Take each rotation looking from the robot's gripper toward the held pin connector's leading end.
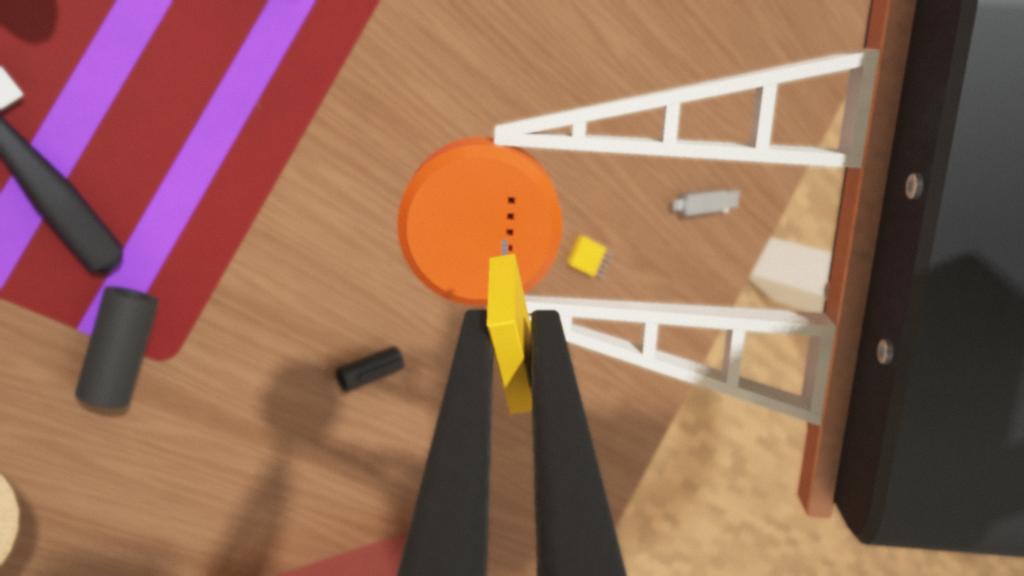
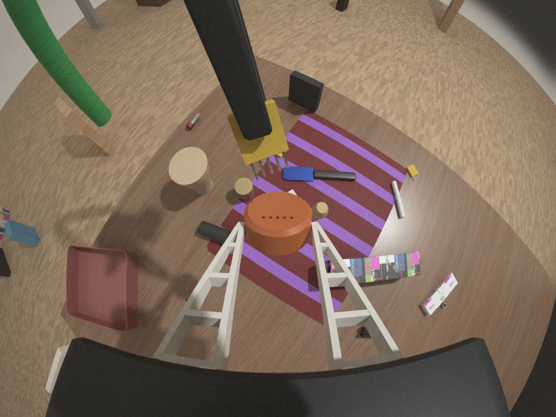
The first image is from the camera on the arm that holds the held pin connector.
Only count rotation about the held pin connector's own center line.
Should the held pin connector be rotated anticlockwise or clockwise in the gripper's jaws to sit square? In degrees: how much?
Clockwise, 11°
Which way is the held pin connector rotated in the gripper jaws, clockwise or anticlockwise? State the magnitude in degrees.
Anticlockwise, 11°
